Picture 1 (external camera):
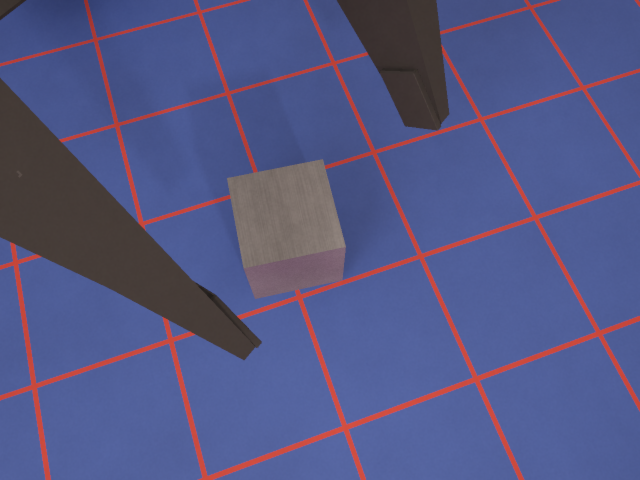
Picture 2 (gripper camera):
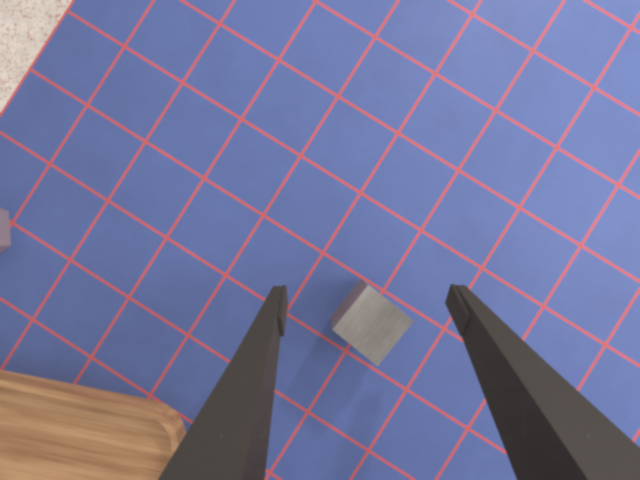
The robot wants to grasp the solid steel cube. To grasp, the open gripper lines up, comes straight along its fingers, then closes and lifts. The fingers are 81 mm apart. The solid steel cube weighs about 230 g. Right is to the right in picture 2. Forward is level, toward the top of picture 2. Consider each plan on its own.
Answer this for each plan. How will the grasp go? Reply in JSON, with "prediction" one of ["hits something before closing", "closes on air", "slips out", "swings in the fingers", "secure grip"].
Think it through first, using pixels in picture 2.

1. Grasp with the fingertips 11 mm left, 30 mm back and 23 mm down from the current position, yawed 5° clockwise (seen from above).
Open fingertips: (273, 332) and (412, 343)
Their height above the table: 17 mm
Way in: clear.
The fingers overlap it by 17 mm from their tips.
They meet a corner or a slope.
That's too steep for friction to hold.
Answer: {"prediction": "slips out"}

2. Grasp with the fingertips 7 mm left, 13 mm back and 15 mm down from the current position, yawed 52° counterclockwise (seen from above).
Open fingertips: (306, 369) and (395, 254)
Their height above the table: 24 mm
Way in: clear.
The fingers overlap it by 13 mm from their tips.
Width at the pads: 30 mm
Once gripped, the pads press on it head-on.
Weight: about 230 g
Center of mass: (368, 318)
The pads can hold that.
Answer: {"prediction": "secure grip"}
